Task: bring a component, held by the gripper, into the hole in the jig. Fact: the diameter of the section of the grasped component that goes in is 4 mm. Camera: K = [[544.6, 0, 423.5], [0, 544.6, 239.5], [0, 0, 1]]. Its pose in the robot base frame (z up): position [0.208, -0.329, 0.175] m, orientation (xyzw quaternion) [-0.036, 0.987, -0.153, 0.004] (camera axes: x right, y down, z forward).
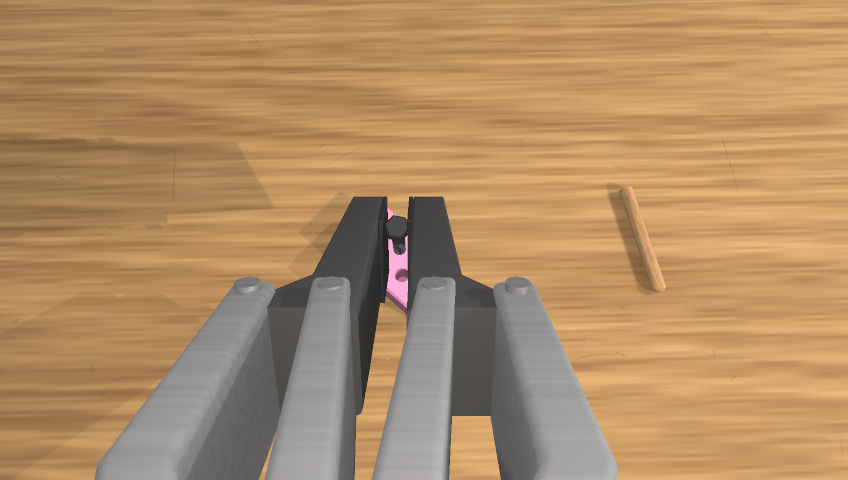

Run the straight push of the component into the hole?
Yes. It's lined up and straight, so slide it straight in.

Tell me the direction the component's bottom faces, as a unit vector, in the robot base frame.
[0.01, 0.00, -1.00]

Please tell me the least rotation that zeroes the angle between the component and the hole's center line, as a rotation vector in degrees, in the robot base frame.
[0, 0, 0]

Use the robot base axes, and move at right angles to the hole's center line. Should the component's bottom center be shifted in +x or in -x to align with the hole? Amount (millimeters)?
+x, 0.5 mm

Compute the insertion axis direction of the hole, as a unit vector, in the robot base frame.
[0.00, 0.00, -1.00]
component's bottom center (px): x=399, y=249
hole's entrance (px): x=401, y=275
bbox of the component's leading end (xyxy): [393, 243, 405, 255]
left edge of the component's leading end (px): x=393, y=249
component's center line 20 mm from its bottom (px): x=397, y=228
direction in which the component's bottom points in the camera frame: [-0.01, 0.30, 0.95]

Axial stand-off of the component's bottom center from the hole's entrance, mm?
Hard to tell when looking along the axis: roughly 19 to 41 mm. A side view would help.
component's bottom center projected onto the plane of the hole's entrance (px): x=403, y=275
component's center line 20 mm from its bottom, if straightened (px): x=396, y=228
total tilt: 0°
